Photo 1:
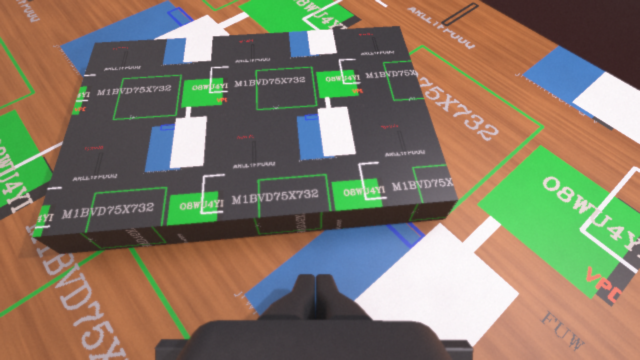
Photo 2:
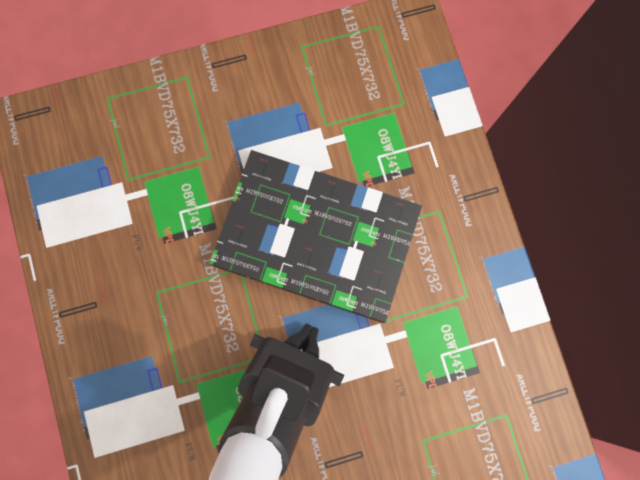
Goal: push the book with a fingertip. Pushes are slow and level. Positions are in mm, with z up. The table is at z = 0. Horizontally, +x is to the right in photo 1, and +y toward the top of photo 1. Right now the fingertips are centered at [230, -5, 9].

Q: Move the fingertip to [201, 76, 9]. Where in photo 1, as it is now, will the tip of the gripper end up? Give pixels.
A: [262, 147]

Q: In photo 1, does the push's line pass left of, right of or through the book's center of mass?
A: Through it

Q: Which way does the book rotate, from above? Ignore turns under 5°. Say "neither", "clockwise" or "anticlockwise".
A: neither

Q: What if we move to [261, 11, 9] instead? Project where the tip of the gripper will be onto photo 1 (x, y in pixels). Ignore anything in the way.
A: [381, 262]

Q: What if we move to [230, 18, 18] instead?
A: [315, 240]
